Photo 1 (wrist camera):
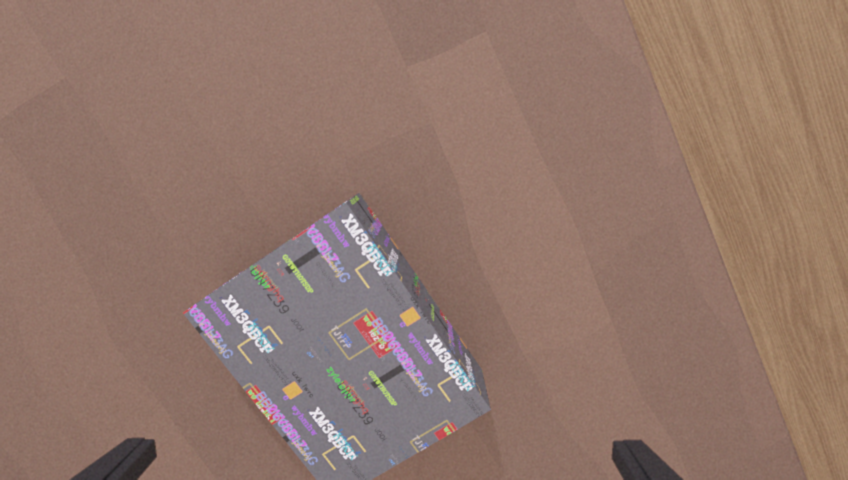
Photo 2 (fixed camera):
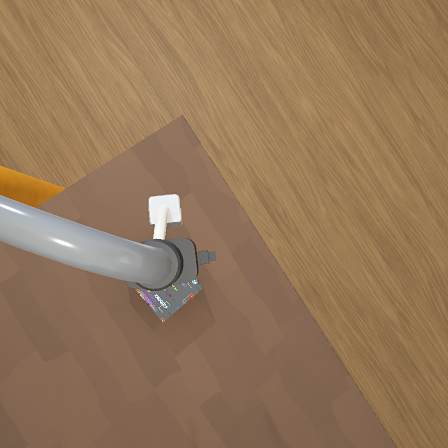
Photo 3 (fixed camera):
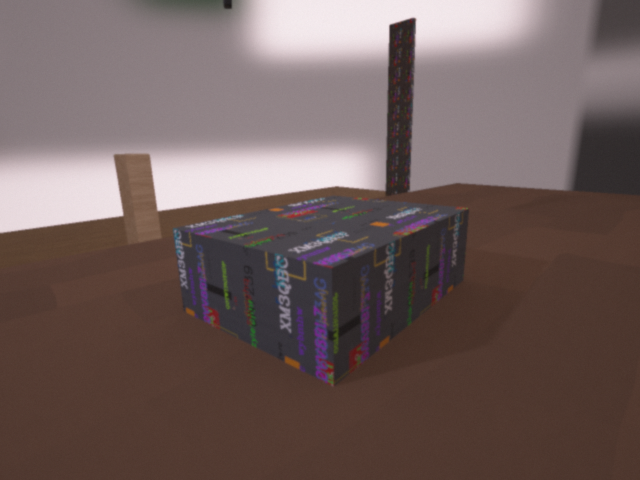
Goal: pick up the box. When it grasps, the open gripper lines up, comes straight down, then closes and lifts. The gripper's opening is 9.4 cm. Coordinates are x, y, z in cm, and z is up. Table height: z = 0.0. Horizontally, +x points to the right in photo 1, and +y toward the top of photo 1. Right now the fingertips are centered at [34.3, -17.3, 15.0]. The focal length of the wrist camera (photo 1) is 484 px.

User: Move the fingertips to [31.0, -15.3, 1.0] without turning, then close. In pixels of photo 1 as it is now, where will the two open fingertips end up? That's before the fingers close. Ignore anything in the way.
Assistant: [245, 228] and [440, 228]

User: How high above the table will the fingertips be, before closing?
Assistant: 1.0 cm

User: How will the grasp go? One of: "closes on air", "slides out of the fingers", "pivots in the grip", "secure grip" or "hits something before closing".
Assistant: slides out of the fingers
